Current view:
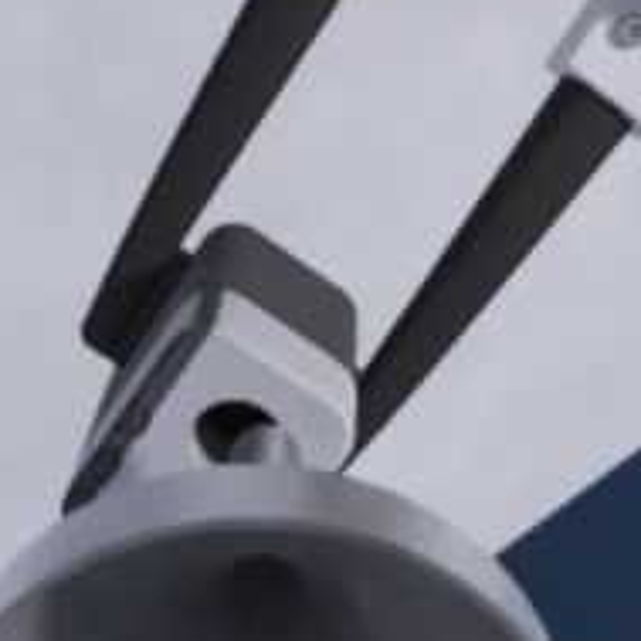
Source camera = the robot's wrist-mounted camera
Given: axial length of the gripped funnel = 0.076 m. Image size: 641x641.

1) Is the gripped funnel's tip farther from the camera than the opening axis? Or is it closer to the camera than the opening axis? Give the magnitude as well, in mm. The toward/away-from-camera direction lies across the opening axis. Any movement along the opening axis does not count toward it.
3.0 mm closer
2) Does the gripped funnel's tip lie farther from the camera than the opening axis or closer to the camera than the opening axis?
Closer
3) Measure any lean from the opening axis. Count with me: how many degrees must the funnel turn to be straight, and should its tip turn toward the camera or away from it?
3.0 degrees, toward the camera.
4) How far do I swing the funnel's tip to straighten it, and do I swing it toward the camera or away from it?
3.0°, toward the camera
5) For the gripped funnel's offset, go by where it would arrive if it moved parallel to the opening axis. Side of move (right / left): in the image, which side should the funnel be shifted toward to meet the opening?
Left
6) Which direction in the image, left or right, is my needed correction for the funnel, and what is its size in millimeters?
Left, 3.6 mm
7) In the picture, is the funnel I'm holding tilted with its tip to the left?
Yes
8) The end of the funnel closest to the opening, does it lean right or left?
It leans left.
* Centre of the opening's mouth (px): [236, 444]
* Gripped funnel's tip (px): [265, 458]
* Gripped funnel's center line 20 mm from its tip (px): [264, 527]
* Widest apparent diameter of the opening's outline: 96 px
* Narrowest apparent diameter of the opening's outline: 87 px
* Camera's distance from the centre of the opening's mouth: 20.4 cm
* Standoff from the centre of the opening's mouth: 9.6 mm
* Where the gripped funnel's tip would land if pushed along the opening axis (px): [270, 426]
